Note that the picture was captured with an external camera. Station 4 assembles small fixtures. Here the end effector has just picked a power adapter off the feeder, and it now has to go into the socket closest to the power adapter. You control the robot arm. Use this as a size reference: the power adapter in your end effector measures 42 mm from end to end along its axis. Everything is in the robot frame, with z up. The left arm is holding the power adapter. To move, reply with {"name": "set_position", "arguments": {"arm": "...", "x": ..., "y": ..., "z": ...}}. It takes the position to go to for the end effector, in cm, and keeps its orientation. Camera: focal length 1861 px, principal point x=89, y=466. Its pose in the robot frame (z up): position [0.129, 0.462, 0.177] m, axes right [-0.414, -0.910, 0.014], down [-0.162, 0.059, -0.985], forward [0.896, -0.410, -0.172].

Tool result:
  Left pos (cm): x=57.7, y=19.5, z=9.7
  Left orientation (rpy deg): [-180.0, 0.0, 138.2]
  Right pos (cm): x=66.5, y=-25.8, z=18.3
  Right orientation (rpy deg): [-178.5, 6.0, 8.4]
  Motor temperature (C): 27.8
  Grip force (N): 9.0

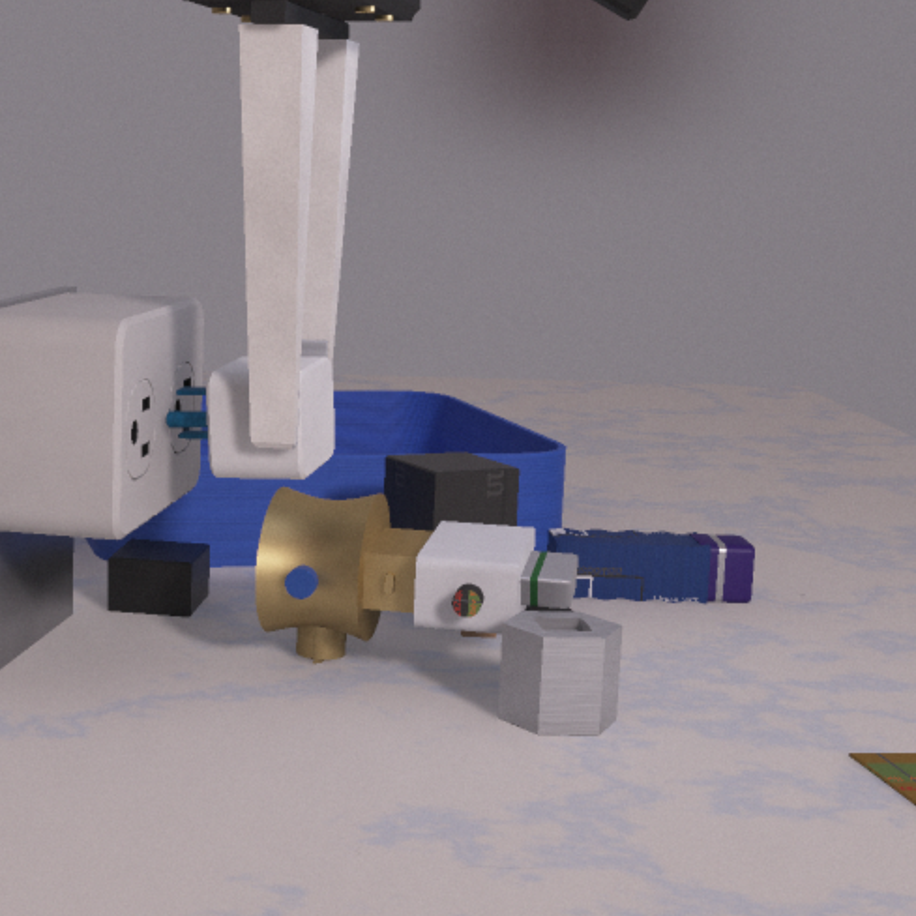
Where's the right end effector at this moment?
x=66.5, y=-25.8, z=18.3
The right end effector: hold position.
{"name": "set_position", "arguments": {"arm": "right", "x": 66.5, "y": -25.8, "z": 18.3}}
